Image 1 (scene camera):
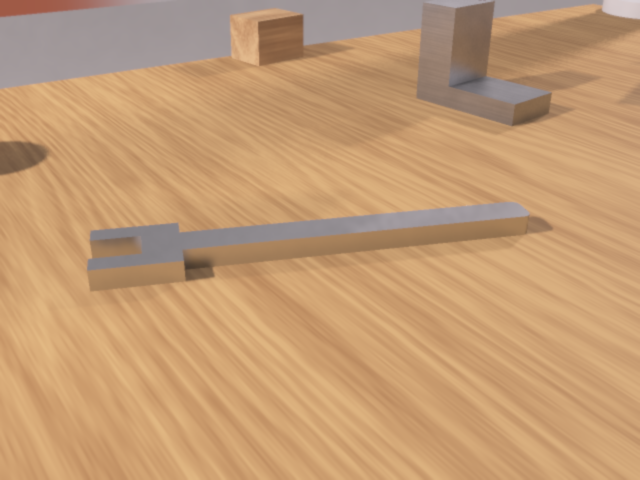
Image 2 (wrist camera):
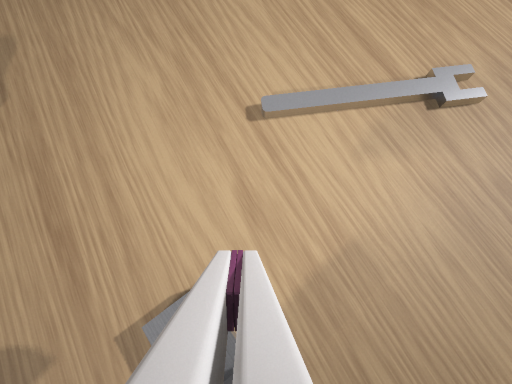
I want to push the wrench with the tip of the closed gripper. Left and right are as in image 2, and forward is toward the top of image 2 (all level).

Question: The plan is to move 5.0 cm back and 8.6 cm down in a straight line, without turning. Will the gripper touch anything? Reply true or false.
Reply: true
